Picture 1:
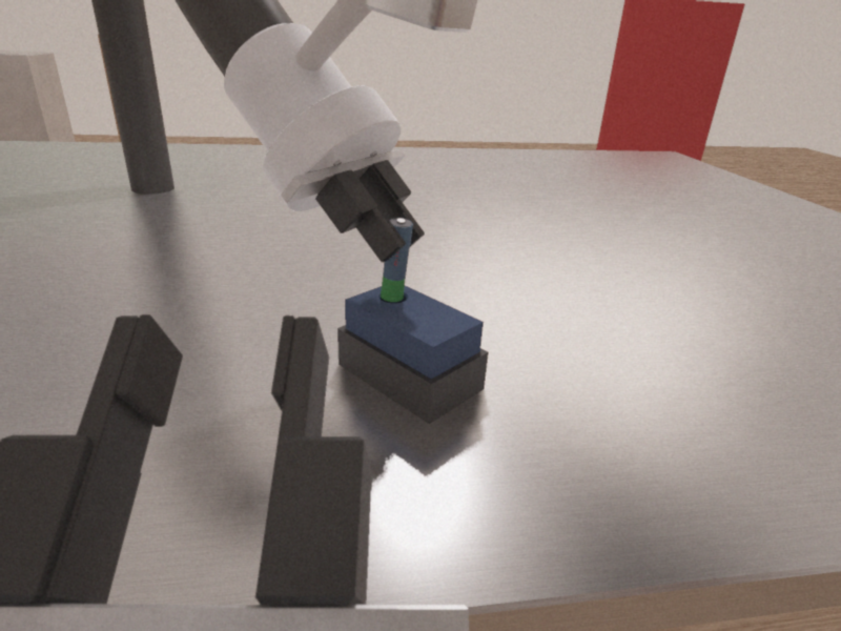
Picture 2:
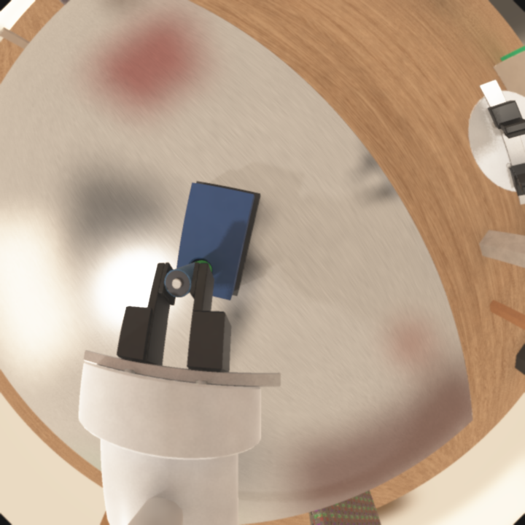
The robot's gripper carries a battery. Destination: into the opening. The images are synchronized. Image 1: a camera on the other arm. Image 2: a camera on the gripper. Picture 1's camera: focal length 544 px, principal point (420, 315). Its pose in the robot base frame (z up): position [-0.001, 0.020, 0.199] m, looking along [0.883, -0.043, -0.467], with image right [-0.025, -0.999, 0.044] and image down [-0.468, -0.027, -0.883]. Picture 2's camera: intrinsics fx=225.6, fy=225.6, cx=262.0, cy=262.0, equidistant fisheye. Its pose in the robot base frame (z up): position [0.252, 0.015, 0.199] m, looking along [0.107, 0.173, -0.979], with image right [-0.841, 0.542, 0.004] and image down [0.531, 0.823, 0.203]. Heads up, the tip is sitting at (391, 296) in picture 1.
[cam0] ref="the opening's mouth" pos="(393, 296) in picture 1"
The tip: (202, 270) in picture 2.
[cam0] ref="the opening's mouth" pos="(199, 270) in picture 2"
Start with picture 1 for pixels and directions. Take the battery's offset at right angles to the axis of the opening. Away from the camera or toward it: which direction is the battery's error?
Toward the camera.

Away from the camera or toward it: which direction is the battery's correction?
Away from the camera.

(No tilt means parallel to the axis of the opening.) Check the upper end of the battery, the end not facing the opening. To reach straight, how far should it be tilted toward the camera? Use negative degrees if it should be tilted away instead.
-4.0°

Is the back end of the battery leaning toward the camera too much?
Yes

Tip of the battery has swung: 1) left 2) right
1

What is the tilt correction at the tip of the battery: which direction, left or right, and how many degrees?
Right, 5.0°

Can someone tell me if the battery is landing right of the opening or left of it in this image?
It's landing left of it.

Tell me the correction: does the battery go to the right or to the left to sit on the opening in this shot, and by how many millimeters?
To the right, 1.1 millimeters

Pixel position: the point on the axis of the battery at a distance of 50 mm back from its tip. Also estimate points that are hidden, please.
(400, 222)

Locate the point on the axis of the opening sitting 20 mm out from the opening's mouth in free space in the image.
(394, 267)

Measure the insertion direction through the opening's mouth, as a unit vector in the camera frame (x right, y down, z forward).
[-0.04, 0.88, 0.47]

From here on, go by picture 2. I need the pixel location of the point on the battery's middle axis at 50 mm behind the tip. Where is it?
(177, 283)

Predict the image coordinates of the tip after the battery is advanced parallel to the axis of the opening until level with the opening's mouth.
(202, 270)

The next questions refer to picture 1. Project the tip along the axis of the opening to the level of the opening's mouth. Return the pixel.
(391, 297)
